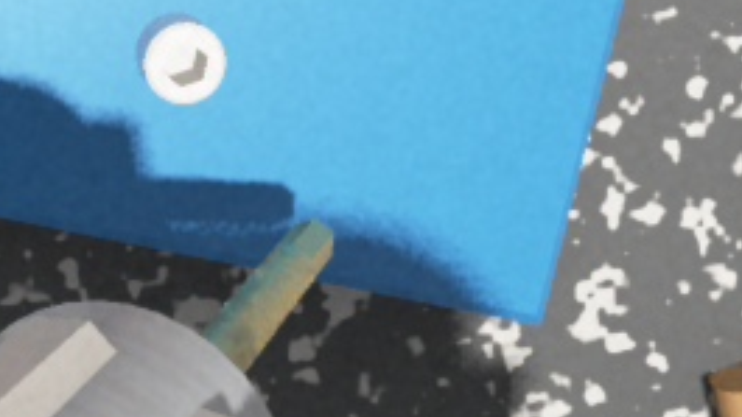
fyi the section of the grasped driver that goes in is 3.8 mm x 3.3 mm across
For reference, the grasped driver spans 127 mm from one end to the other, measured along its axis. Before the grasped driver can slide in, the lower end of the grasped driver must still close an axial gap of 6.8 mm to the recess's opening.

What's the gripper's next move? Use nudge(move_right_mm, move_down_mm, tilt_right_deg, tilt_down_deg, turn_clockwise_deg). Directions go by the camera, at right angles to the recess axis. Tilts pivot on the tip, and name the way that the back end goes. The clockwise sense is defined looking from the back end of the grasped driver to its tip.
nudge(-9.5, -13.4, 27, 5, 9)

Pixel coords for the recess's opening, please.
(185, 64)

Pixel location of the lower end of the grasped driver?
(313, 239)

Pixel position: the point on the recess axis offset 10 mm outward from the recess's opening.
(211, 94)

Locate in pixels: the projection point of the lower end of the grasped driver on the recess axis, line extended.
(202, 84)

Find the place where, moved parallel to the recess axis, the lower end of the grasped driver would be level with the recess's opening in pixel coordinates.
(291, 212)
